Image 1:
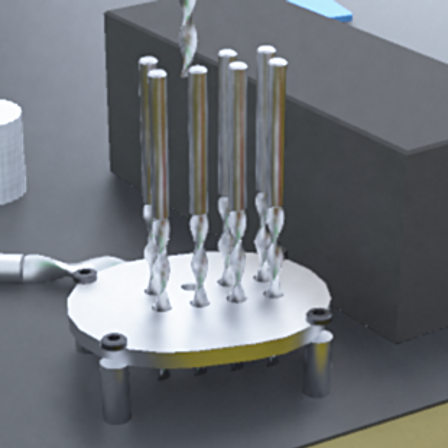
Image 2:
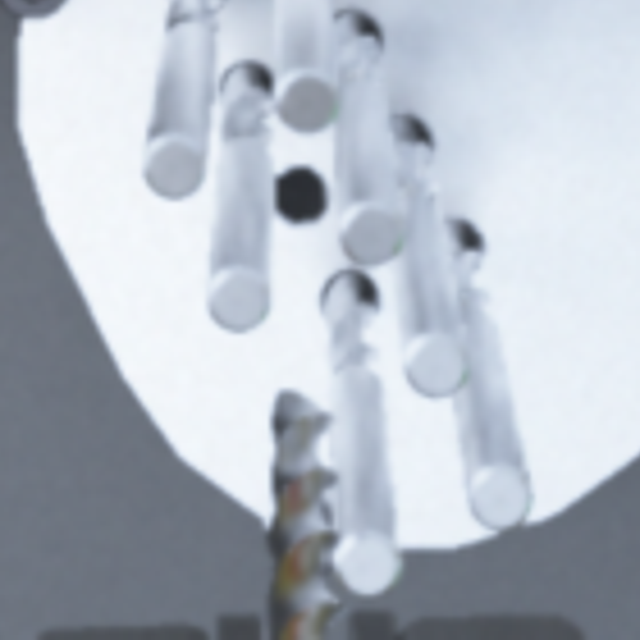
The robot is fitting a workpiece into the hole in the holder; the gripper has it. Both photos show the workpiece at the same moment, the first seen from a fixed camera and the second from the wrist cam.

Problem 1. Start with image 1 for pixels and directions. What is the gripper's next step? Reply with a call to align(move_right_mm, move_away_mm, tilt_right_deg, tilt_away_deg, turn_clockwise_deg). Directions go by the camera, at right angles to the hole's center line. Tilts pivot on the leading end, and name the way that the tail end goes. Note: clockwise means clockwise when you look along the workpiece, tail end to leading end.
align(0.0, 0.0, 0, 0, 0)
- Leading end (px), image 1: [188, 74]
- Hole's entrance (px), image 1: [190, 286]
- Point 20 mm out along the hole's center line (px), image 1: [189, 184]
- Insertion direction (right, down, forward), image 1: [0.02, 0.86, 0.51]
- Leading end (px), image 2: [303, 411]
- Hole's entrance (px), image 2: [299, 196]
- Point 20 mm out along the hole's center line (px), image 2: [301, 291]
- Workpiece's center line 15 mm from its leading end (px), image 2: [304, 521]
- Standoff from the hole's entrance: 40.1 mm
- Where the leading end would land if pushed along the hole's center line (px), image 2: [299, 195]
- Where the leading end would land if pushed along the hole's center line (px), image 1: [190, 286]
